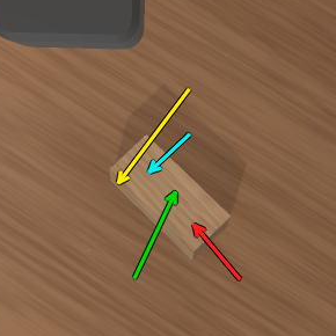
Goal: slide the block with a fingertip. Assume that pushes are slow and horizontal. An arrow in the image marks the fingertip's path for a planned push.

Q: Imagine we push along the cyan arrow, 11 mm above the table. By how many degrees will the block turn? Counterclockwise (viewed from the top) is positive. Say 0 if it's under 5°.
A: 33
